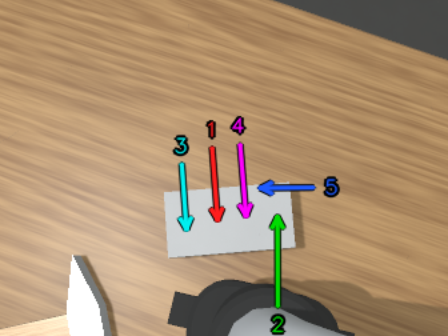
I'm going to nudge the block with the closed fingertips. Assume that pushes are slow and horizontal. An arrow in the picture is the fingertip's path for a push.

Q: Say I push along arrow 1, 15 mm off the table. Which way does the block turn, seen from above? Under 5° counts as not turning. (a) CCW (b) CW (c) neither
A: a
